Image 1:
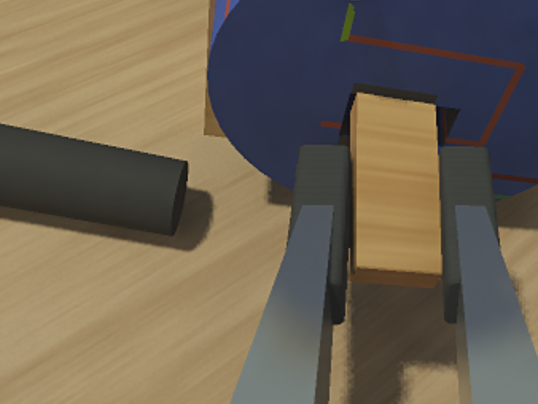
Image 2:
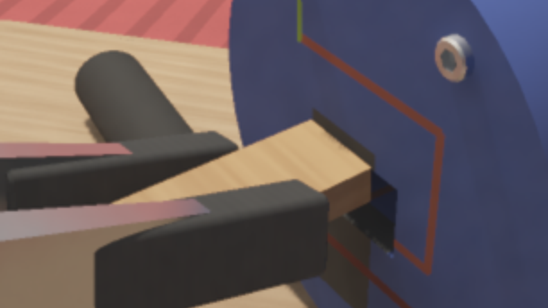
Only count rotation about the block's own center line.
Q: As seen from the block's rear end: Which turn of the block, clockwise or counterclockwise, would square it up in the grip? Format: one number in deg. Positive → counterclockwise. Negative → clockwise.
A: 14
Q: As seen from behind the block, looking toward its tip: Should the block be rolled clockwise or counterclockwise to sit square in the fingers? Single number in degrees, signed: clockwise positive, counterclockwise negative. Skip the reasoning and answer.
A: -14
